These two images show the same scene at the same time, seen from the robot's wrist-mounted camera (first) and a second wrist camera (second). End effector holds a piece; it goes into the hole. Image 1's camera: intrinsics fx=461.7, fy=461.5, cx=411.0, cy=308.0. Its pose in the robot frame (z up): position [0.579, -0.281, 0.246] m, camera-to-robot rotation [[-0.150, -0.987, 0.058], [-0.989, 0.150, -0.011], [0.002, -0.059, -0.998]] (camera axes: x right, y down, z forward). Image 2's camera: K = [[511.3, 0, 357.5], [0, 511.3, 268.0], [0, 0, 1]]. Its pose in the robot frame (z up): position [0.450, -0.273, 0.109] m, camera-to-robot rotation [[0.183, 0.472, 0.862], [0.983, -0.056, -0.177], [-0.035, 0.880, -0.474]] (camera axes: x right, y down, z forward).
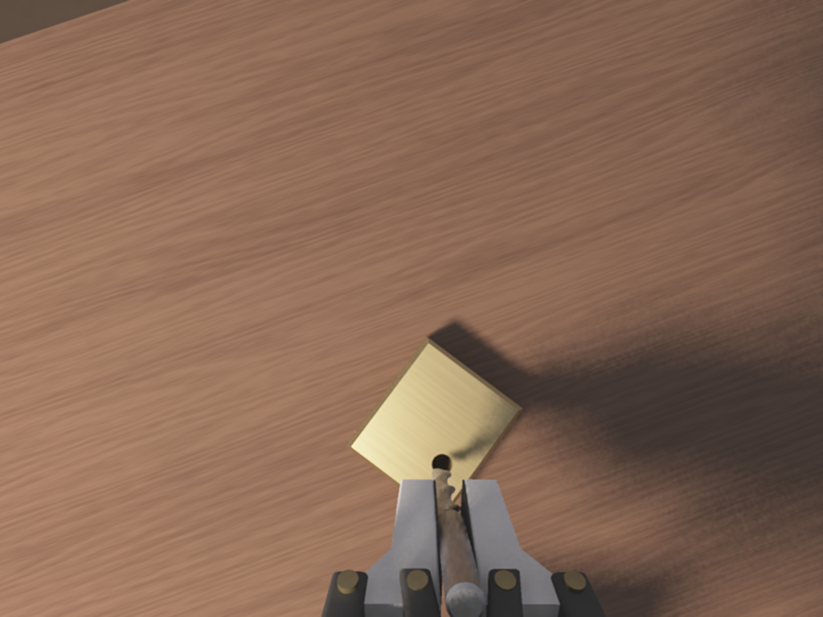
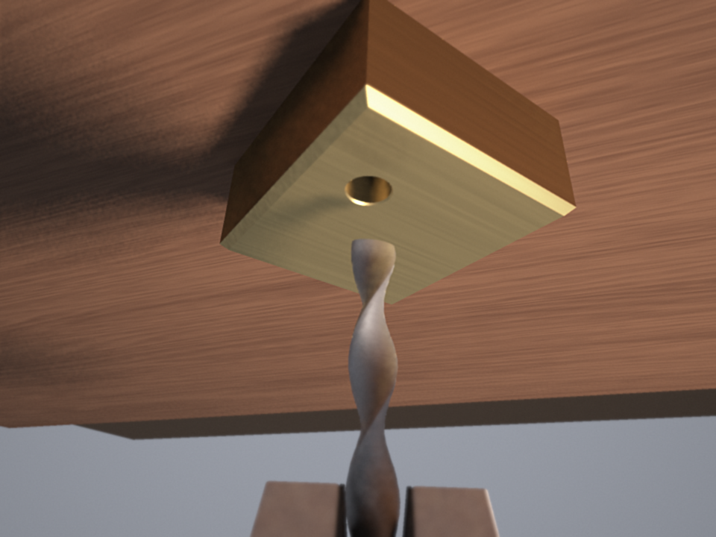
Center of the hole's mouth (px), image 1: (442, 464)
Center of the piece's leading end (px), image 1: (441, 473)
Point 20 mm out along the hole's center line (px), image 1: (445, 479)
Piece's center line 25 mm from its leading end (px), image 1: (445, 493)
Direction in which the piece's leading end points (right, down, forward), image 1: [0.01, 0.09, 1.00]
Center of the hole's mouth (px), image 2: (368, 191)
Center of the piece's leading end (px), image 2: (373, 244)
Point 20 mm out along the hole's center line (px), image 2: (365, 288)
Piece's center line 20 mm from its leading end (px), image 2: (372, 357)
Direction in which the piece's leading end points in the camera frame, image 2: [0.02, -0.89, 0.45]
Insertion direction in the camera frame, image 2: [0.04, -0.88, 0.47]
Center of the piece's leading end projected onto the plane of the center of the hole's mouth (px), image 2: (374, 189)
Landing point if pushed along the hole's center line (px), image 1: (439, 465)

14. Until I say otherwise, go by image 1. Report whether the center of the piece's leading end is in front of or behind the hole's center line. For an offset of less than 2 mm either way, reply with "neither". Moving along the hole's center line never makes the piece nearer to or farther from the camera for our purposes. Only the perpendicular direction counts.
neither

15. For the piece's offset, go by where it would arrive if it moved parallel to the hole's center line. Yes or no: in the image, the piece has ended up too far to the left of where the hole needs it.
Yes

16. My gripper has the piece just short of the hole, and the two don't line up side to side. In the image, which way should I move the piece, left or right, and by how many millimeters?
Right, 1.1 mm

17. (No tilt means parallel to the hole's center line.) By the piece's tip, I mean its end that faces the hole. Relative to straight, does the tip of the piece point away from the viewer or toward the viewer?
away

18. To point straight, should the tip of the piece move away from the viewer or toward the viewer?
toward

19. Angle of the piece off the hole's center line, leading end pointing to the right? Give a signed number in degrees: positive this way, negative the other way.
1
